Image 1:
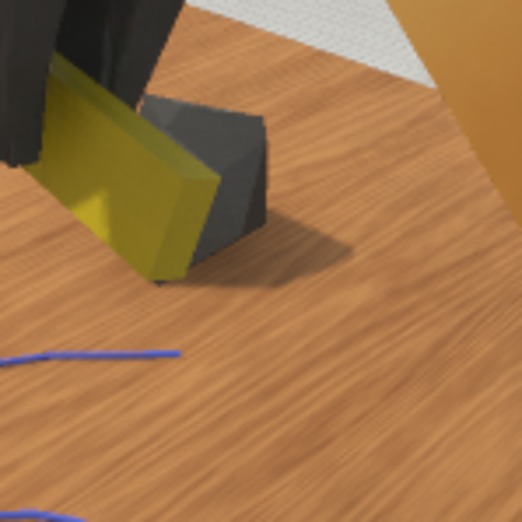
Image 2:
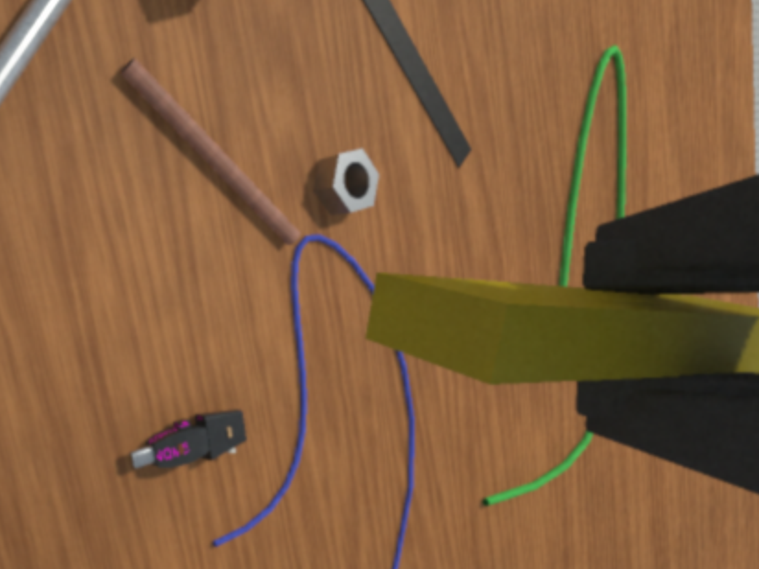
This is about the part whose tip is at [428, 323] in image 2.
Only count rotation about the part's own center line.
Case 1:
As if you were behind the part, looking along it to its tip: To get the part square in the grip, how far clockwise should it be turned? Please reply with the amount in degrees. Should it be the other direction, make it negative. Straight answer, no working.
12
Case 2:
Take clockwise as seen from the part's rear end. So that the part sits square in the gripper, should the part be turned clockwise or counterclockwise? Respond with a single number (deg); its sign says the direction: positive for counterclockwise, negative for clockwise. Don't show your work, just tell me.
-12
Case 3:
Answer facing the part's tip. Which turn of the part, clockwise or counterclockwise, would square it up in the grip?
counterclockwise
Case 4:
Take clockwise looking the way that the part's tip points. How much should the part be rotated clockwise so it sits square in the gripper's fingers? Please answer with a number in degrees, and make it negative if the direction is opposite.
12
